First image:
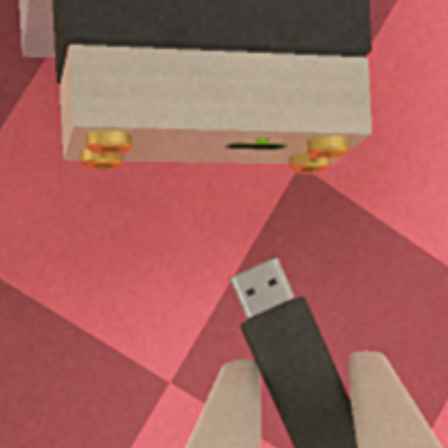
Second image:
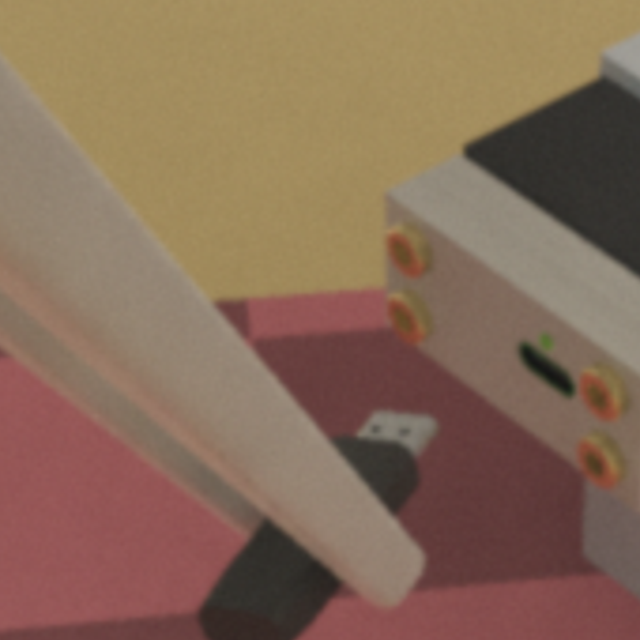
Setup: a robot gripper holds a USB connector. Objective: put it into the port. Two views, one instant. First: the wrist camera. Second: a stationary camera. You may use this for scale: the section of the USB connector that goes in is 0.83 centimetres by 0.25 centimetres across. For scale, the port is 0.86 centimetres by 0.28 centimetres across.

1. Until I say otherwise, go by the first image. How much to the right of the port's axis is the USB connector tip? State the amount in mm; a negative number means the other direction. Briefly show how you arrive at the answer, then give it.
Tip at (252, 267), port at (255, 146)
Gap along the axis ≈ 19.0 mm
Pushed straight in, it lands at (246, 142)
Its miss has a component of 8.8 px to the left
Scale that way ≈ 6.49 px/mm
Offset = 8.8 / 6.49 = 1.4 mm
Final answer: -1.4

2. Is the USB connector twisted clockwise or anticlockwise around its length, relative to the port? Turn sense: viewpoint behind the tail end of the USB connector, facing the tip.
Anticlockwise

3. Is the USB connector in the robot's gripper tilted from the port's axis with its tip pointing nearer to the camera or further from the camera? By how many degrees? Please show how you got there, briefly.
If it were straight, the USB connector would be seen about 82° from end-on
It's seen about 88° from end-on
Its tail end leans 88 - 82 = 6° further from the camera, so its tip points nearer to the camera
Final answer: Nearer, 6°

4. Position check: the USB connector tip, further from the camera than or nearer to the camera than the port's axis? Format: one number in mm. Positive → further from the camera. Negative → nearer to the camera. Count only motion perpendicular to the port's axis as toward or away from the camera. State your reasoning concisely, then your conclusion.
The first image: tip at (252, 267), port at (255, 146)
The second image: tip at (406, 421), port at (546, 369)
Let g be the gap along the axis, d the offset away from the first image's camera, and s the offset to the right in the first image
s ≈ -1.4 mm
In the first image it looks 17.9 mm out along the axis: 0.97 g + 0.24 d = 17.9
In the second image it looks -2.6 mm across the axis (down is positive): 0.81 d + 0.58 s = -2.6
Solving: g = 19.0 mm, d = -2.2 mm
Final answer: -2.2

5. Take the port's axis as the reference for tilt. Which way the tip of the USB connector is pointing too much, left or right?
It points too much to the left.

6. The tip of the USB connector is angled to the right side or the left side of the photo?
It is angled to the left side.
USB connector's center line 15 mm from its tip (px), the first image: (292, 357)
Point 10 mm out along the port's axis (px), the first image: (258, 211)
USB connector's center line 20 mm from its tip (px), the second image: (317, 534)
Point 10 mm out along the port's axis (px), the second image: (479, 407)
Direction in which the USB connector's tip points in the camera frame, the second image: [0.41, -0.53, 0.74]
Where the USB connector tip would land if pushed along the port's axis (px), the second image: (536, 349)

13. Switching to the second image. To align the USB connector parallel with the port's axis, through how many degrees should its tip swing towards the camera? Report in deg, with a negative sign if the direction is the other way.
15

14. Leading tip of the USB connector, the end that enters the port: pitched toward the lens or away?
Away
